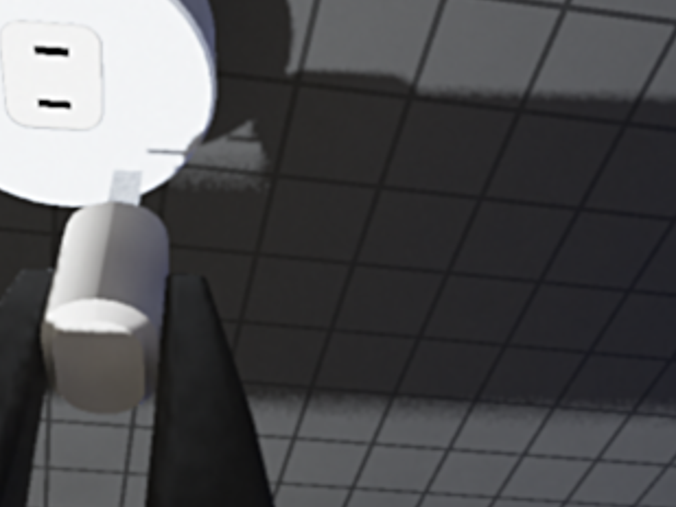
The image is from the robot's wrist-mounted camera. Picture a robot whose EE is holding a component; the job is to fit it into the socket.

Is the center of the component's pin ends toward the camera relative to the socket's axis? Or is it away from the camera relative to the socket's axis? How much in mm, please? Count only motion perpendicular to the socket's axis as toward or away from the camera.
Away, 19.9 mm
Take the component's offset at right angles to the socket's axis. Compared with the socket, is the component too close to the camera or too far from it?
Too far
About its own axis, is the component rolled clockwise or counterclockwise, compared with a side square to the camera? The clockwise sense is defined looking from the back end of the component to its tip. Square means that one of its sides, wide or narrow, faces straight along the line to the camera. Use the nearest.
Counterclockwise
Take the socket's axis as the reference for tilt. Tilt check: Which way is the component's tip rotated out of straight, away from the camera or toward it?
The tip is rotated 3° toward the camera.
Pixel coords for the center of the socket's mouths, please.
(52, 78)
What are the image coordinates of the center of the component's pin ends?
(129, 193)
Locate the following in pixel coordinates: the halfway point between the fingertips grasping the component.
(114, 282)
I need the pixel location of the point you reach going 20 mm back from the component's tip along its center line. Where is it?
(118, 262)
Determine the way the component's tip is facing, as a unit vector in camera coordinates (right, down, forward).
[0.00, -0.57, 0.82]
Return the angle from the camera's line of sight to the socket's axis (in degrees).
32°
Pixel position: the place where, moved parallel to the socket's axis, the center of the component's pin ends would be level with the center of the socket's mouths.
(132, 173)
